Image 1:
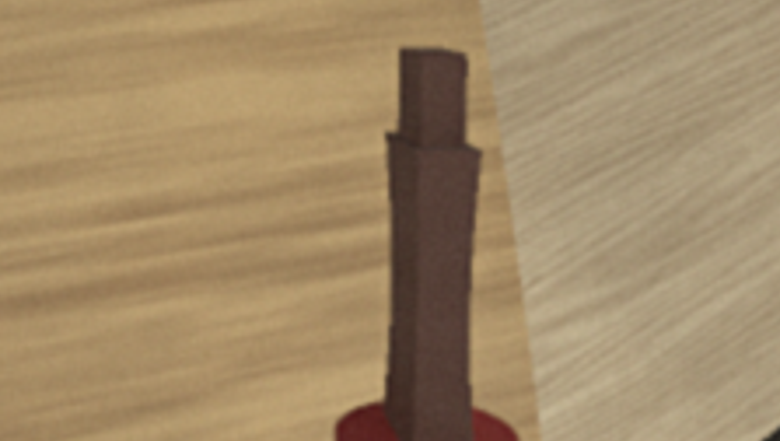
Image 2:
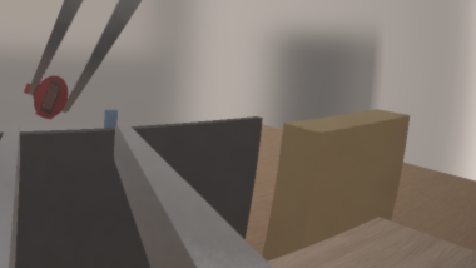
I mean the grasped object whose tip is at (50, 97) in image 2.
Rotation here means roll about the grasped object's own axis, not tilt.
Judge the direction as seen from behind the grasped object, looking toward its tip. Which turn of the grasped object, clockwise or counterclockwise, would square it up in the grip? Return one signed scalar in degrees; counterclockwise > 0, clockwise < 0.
7
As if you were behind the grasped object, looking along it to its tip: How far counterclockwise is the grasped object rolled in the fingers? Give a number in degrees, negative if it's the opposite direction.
-7
